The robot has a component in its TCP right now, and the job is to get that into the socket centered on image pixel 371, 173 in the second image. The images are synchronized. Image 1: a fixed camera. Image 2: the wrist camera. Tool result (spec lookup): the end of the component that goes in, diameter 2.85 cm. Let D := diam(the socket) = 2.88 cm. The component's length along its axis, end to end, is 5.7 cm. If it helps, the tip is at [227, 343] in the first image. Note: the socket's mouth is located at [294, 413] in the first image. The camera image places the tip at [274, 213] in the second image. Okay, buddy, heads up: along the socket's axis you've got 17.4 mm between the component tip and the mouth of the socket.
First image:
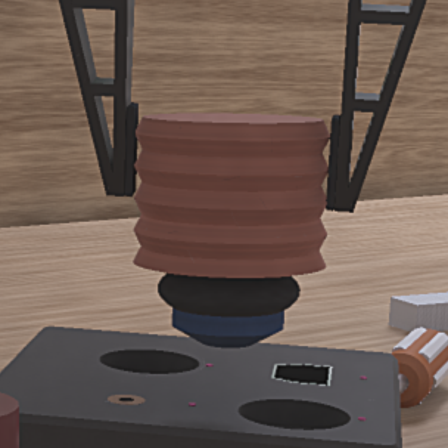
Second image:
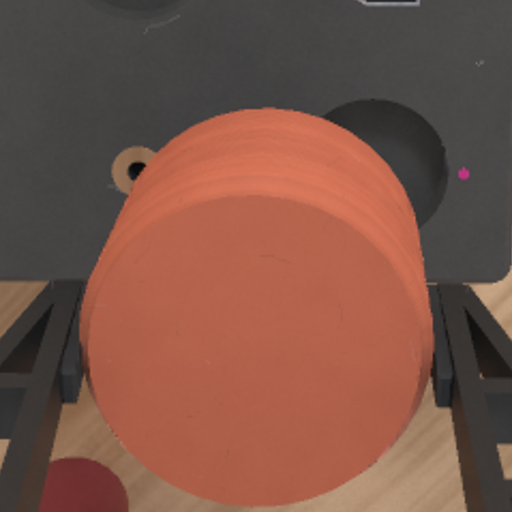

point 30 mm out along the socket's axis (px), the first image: [301, 298]
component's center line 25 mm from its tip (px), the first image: [229, 245]
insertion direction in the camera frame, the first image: [-0.05, 0.98, 0.18]
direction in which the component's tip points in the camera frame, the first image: [-0.02, 0.99, 0.14]
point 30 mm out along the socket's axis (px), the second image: [381, 234]
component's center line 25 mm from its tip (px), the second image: [266, 266]
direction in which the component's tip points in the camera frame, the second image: [0.02, -0.19, 0.98]
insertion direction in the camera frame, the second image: [-0.01, -0.22, 0.97]
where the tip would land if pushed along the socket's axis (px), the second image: [275, 179]
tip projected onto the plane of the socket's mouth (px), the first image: [223, 409]
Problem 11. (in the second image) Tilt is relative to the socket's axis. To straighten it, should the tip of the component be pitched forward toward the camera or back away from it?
The tip should be pitched forward toward the camera.
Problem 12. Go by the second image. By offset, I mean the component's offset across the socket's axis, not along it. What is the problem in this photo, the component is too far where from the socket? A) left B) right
A
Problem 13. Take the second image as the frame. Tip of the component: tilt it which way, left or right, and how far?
2° to the left
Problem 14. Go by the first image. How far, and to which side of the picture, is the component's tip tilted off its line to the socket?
2° to the right
